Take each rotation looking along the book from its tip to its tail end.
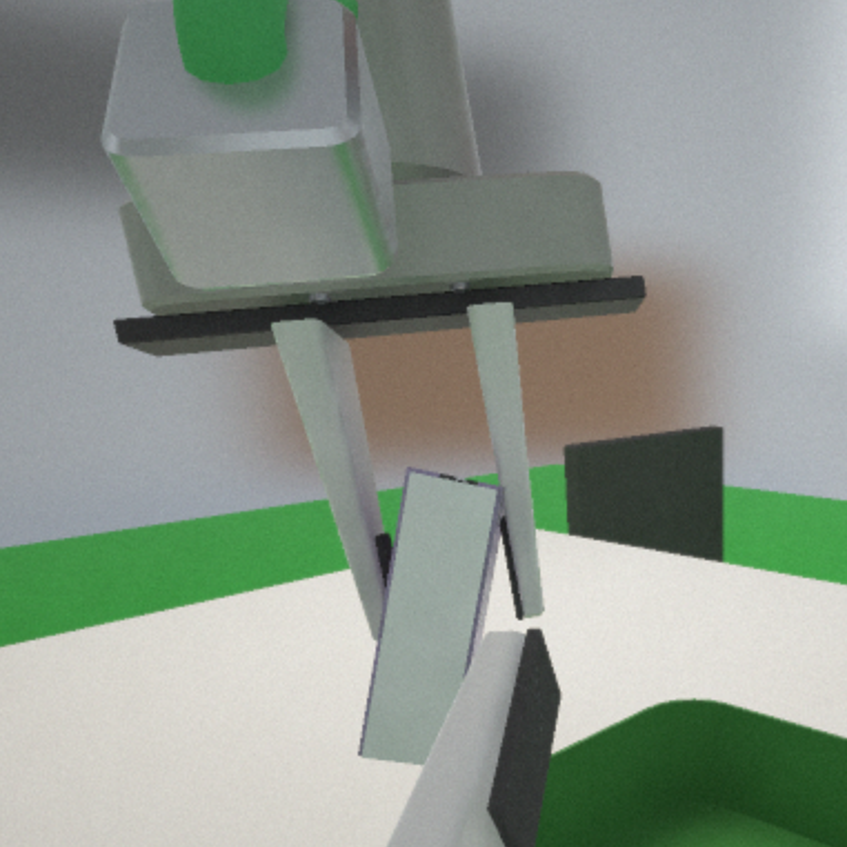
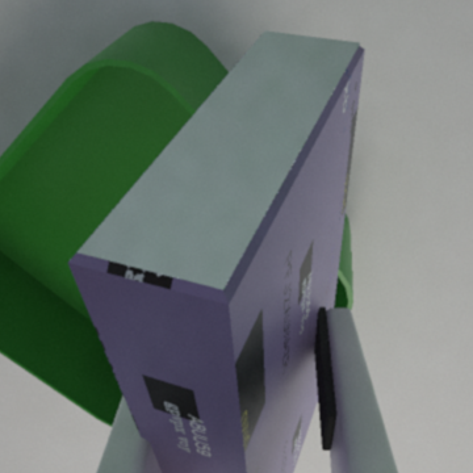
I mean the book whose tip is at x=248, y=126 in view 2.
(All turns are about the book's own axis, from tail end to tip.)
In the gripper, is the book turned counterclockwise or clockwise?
clockwise
